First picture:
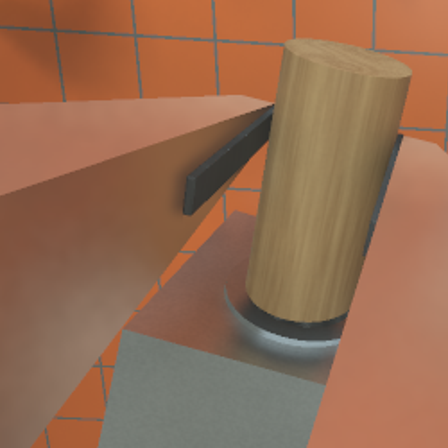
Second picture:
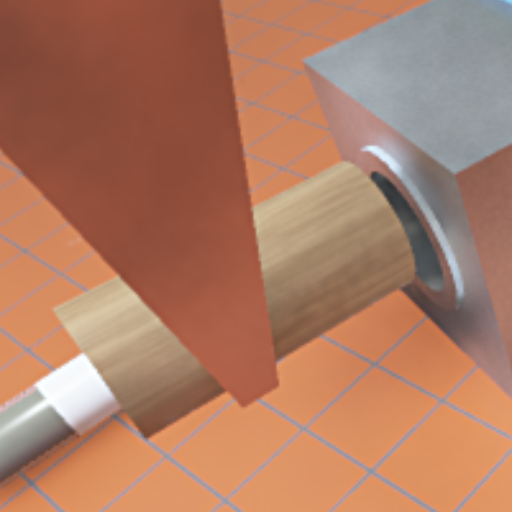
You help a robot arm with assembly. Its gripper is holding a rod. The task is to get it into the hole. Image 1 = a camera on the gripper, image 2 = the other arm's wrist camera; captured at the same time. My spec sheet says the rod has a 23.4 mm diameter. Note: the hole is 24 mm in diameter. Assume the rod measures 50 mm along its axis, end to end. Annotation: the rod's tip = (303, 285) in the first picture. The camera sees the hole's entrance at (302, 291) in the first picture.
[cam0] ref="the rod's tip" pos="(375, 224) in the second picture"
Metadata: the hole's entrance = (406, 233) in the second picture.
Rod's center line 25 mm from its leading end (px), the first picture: (325, 179)
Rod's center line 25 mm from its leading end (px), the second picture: (248, 294)
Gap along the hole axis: 5 mm
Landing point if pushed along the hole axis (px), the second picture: (398, 211)
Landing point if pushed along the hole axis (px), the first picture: (298, 303)

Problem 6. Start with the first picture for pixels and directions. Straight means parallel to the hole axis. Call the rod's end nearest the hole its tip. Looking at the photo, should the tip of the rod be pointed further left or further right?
It should be pointed further left.

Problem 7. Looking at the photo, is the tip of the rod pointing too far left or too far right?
It's pointing too far right.

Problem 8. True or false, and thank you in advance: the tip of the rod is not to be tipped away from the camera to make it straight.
True

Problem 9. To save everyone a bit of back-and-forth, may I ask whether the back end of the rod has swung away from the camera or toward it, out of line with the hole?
Toward

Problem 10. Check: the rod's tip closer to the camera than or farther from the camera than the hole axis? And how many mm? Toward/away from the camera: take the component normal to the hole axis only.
5 mm closer
